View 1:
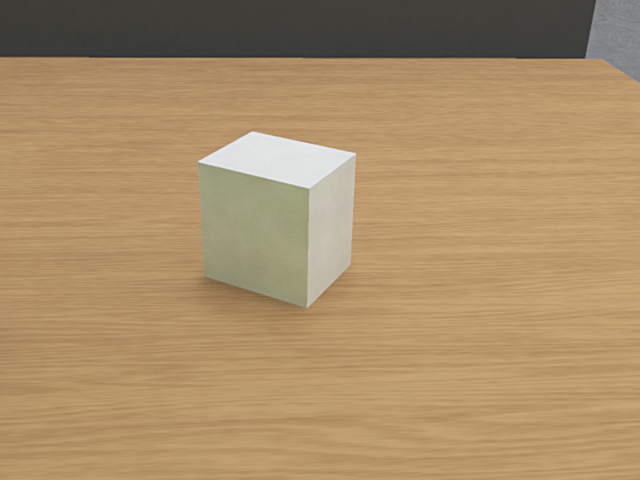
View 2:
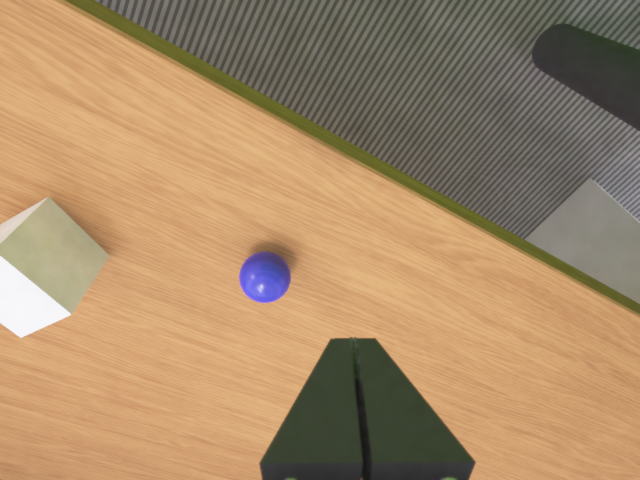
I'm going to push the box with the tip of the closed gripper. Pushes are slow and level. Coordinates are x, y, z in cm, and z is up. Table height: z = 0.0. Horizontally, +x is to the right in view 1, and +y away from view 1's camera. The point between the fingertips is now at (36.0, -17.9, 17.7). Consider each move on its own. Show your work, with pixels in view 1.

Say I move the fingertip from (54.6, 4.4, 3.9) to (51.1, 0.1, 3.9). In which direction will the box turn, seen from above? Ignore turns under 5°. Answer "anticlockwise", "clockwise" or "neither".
Center of mass: (278, 216)
Path: (377, 181) to (314, 213)
Looking along the push, its line passes 2.0 cm left of the center of mass.
Pushing on the left turns it clockwise.
Answer: clockwise

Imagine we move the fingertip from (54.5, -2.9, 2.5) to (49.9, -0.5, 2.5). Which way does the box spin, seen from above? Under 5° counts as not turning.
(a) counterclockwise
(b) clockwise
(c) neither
Center of mass: (278, 216)
Path: (383, 270) to (288, 244)
Looking along the push, its line passes 1.1 cm left of the center of mass.
Pushing on the left turns it clockwise.
Answer: b
